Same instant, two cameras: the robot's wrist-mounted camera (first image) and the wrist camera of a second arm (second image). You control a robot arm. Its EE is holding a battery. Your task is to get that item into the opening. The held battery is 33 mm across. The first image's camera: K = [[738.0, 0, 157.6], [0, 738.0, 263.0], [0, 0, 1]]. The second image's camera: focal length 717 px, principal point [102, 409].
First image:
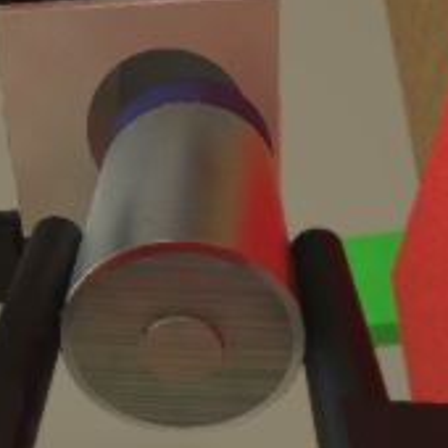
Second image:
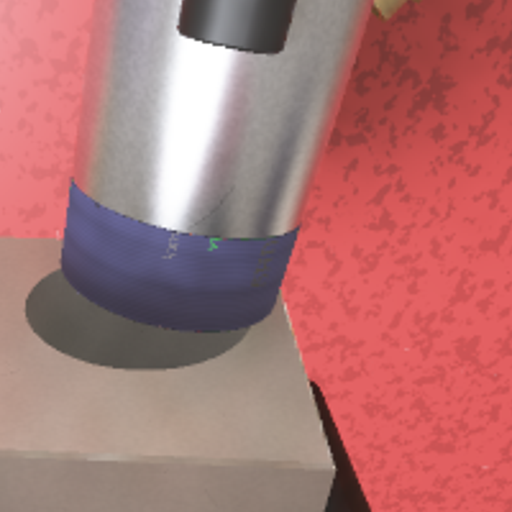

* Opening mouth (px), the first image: [168, 133]
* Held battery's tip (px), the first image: [190, 156]
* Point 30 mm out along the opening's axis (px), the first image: [150, 180]
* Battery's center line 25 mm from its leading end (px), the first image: [187, 216]
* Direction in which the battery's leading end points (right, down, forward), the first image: [0.06, -0.54, 0.84]
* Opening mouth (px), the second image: [138, 305]
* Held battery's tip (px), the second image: [167, 278]
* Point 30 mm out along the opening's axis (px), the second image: [148, 93]
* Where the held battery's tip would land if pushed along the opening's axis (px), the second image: [166, 291]
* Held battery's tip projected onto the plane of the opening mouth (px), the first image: [190, 153]
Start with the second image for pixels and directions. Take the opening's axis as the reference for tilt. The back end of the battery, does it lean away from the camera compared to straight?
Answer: Yes
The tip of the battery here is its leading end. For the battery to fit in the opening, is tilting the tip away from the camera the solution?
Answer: Yes
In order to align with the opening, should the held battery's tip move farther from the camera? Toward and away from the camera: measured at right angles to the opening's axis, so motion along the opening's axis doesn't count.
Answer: No
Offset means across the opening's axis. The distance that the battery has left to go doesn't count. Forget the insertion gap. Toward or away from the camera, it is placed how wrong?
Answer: Too far away from the camera
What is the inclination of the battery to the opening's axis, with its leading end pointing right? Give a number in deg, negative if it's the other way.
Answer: -8
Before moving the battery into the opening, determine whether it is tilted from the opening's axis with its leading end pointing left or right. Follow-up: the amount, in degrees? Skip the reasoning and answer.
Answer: 8° left
